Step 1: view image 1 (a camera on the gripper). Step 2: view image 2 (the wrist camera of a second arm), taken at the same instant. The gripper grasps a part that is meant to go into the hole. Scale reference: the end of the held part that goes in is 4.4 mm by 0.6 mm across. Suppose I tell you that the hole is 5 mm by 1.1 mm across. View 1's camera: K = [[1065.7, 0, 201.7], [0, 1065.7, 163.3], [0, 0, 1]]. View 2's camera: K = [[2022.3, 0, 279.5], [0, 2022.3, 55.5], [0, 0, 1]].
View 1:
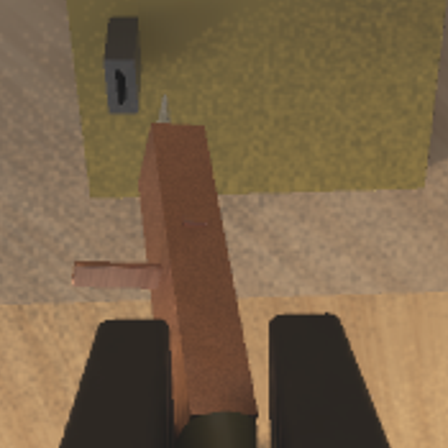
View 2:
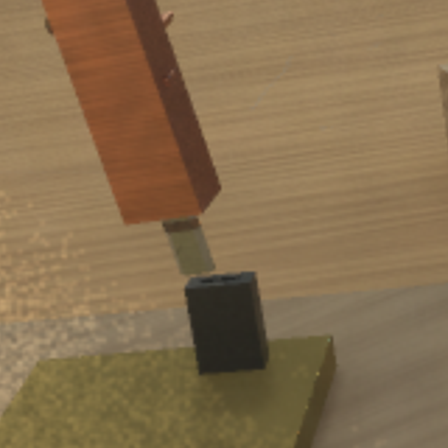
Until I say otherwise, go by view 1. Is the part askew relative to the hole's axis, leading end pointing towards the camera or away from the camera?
towards
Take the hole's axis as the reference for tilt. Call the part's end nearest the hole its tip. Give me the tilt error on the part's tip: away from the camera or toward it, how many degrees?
Toward the camera, 7°
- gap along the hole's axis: 2.8 mm
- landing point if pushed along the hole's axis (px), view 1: [163, 94]
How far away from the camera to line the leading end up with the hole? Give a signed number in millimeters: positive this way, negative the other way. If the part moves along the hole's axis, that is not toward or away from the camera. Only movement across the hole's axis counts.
-0.5
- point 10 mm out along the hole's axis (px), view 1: [116, 136]
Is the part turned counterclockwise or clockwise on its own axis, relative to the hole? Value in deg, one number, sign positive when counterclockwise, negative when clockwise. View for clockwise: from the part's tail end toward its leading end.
-13
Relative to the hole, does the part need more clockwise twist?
No.
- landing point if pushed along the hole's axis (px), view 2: [201, 297]
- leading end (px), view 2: [197, 273]
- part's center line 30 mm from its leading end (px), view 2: [105, 19]
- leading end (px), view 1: [163, 107]
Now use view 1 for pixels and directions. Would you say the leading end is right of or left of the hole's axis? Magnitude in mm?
right, 5.0 mm
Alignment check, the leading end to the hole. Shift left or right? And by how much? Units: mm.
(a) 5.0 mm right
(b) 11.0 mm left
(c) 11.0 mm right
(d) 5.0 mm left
d
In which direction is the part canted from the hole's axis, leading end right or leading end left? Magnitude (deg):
left, 7°
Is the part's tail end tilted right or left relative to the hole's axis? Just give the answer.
right
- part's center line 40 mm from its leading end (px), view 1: [207, 402]
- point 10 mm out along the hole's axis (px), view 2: [205, 193]
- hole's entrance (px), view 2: [219, 279]
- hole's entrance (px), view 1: [121, 87]
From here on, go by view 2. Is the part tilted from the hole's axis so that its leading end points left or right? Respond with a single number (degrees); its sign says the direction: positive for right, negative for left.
9
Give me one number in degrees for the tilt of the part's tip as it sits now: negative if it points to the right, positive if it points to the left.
-9°
